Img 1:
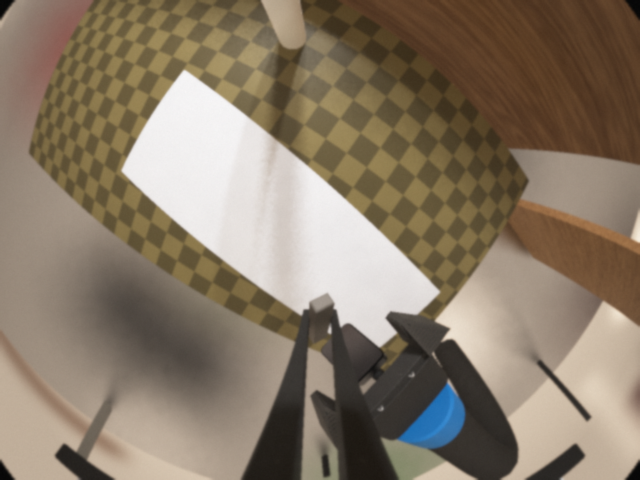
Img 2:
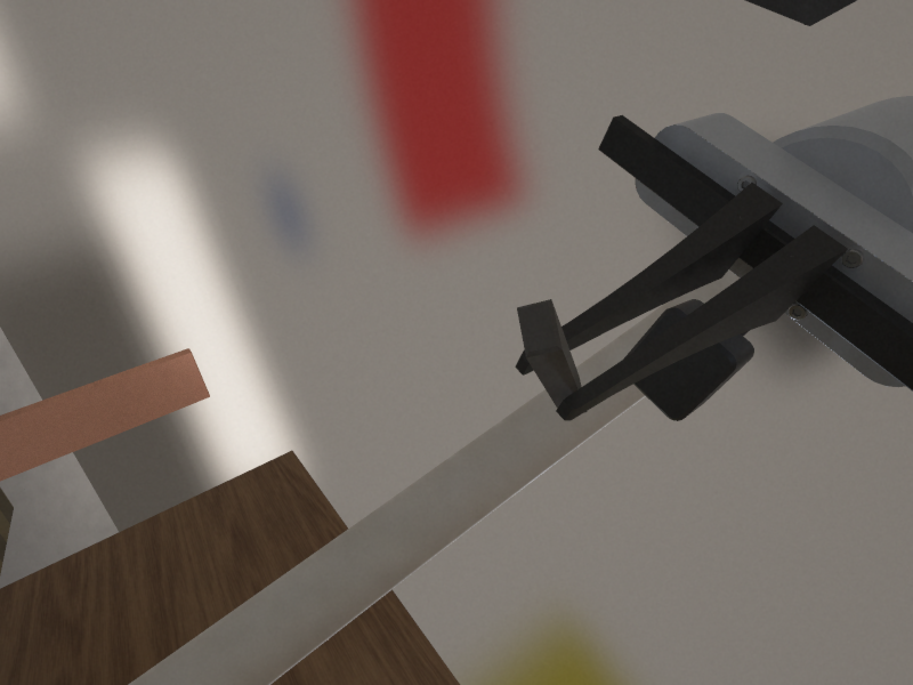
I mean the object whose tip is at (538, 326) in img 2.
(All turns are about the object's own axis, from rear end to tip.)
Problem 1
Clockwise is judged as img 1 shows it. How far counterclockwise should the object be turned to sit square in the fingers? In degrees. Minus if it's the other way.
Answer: -31
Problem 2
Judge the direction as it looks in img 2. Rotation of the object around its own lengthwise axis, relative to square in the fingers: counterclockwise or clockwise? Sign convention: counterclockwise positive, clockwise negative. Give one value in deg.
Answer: -31
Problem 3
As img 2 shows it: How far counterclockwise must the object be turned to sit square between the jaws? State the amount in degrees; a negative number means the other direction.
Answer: +31
